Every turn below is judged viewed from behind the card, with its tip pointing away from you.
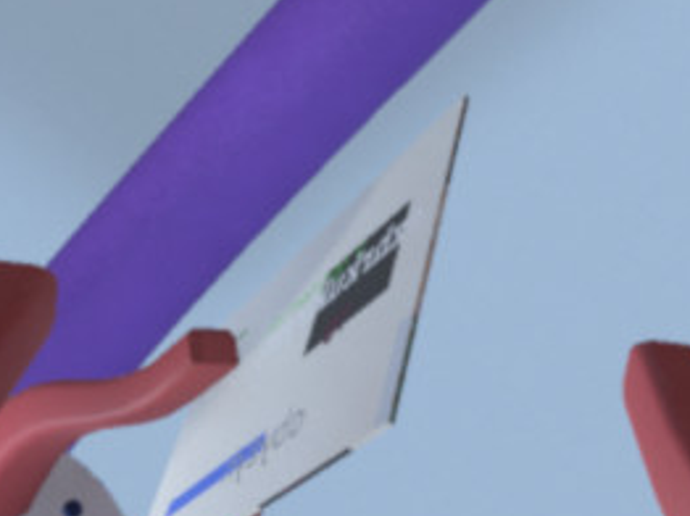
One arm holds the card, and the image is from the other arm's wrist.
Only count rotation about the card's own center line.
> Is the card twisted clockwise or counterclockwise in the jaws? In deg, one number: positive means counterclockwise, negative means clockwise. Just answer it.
+28
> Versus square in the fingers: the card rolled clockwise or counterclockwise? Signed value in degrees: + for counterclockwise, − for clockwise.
+28
